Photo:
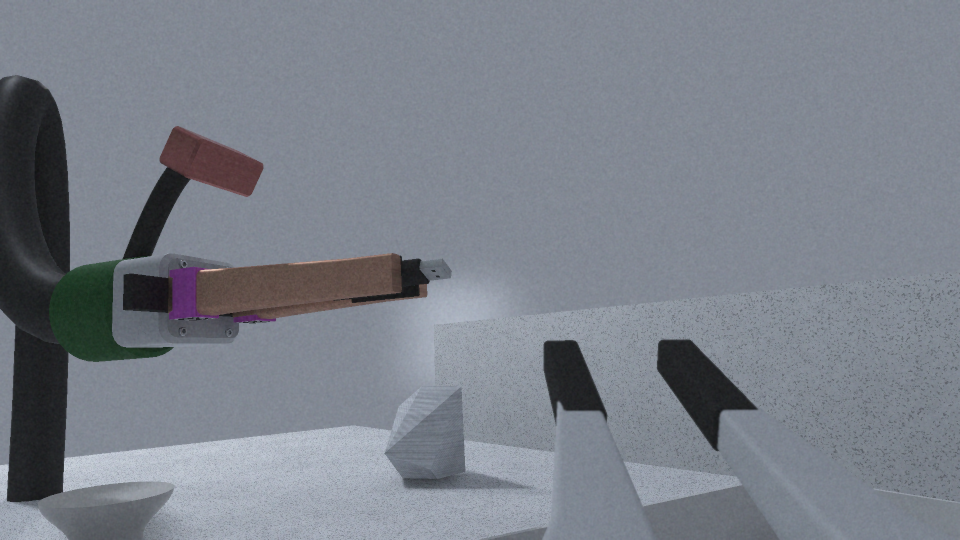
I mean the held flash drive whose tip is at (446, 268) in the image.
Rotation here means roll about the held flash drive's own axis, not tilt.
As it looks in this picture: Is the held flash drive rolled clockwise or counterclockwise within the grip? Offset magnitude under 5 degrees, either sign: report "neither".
clockwise
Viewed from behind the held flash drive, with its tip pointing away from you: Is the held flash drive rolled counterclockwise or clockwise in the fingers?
counterclockwise
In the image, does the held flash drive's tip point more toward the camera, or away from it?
toward
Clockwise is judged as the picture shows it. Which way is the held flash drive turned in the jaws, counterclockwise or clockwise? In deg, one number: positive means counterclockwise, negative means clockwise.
-24
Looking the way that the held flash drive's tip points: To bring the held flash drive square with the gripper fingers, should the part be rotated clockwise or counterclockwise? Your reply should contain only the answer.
clockwise
